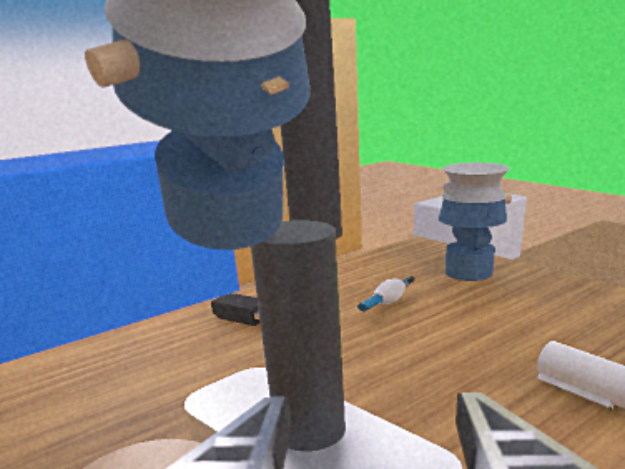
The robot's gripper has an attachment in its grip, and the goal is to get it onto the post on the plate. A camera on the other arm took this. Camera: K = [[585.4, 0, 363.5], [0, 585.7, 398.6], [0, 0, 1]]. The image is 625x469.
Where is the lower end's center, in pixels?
[225, 211]
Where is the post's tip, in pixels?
[292, 231]
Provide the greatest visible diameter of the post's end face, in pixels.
86 px
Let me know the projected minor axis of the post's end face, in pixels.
23 px
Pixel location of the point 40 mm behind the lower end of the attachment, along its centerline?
[212, 55]
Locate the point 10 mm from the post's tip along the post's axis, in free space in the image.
[289, 194]
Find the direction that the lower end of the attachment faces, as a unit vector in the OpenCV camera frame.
[-0.12, 0.57, 0.81]
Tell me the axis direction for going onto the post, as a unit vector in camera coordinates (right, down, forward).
[0.03, 0.86, 0.52]
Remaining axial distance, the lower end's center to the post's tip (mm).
7 mm
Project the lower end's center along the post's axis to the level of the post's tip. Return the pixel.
[228, 236]
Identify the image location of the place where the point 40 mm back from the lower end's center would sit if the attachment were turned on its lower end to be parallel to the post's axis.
[199, 35]
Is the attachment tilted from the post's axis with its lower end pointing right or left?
left
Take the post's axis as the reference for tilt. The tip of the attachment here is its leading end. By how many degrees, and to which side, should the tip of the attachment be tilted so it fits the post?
4° to the right
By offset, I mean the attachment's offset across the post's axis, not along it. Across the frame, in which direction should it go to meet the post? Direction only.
right
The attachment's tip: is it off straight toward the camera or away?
Away, by 25°.
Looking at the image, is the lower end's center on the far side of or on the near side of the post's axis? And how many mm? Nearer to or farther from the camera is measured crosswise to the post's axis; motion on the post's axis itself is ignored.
0 mm
